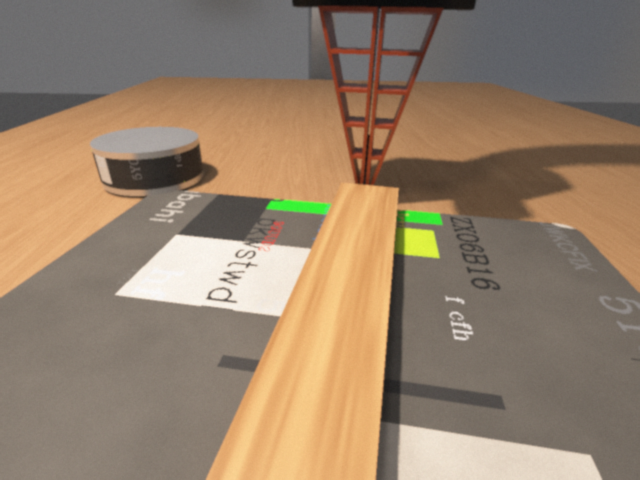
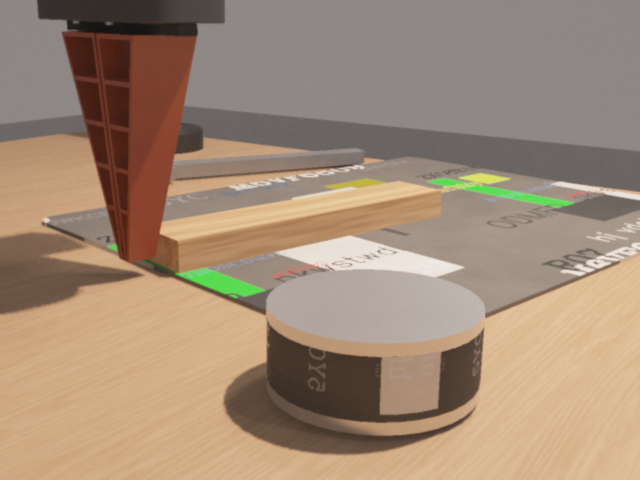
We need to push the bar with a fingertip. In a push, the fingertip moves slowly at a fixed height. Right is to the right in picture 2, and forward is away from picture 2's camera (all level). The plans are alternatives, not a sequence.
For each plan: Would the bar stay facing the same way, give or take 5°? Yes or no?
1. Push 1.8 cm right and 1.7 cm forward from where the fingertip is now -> Yes
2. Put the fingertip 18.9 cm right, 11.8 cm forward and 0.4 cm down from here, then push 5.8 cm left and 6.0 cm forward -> No
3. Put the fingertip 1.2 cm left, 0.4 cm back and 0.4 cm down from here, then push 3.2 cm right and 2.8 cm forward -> Yes
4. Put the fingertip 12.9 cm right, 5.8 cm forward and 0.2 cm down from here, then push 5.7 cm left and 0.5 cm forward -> No
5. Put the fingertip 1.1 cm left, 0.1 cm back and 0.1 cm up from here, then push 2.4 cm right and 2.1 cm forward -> Yes
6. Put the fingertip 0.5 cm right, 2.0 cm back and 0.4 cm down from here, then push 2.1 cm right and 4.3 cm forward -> Yes
